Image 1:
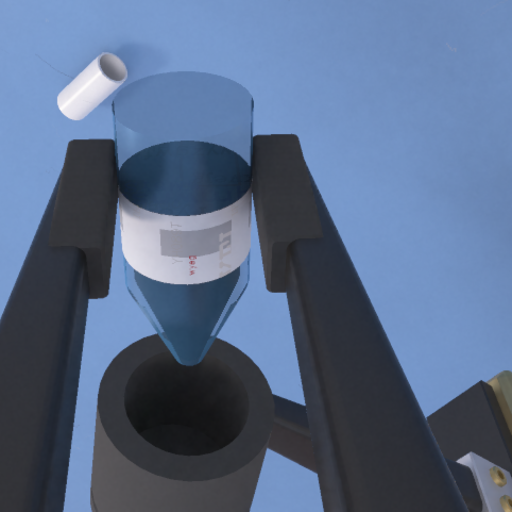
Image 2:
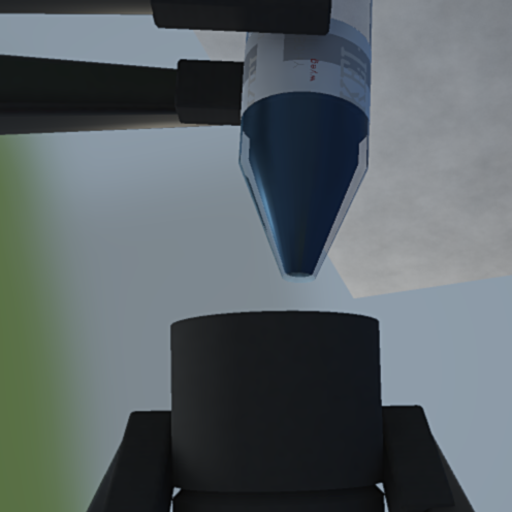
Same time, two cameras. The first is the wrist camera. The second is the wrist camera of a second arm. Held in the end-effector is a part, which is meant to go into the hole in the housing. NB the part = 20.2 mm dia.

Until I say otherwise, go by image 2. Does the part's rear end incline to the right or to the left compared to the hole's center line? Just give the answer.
Right
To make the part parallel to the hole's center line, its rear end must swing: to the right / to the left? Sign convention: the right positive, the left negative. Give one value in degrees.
-4
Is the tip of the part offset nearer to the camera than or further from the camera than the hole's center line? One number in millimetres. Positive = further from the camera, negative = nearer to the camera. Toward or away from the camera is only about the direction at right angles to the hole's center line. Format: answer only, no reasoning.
+0.4
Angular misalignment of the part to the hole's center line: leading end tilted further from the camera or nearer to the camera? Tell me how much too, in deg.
8 deg nearer
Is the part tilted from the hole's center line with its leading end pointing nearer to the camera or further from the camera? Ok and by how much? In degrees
8 deg nearer
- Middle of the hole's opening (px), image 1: [187, 399]
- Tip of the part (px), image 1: [189, 354]
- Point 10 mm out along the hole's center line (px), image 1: [193, 361]
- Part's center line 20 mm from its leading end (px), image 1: [187, 264]
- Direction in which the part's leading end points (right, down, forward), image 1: [0.00, 0.86, 0.51]
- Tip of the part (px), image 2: [298, 277]
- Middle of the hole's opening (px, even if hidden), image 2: [275, 325]
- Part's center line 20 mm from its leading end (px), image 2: [303, 154]
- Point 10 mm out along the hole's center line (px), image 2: [273, 259]
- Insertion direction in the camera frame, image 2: [0.02, 1.00, -0.07]
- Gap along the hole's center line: 7.2 mm
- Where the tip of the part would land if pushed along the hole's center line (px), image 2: [299, 325]
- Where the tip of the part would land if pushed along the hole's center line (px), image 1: [184, 381]
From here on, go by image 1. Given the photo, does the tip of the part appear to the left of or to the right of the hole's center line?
Left
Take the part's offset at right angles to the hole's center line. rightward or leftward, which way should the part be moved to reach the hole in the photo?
rightward
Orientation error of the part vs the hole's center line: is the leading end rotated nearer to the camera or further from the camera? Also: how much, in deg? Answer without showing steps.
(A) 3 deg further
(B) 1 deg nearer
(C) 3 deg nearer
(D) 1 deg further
C
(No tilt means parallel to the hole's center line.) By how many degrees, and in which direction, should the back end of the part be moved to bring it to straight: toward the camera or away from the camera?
3°, toward the camera
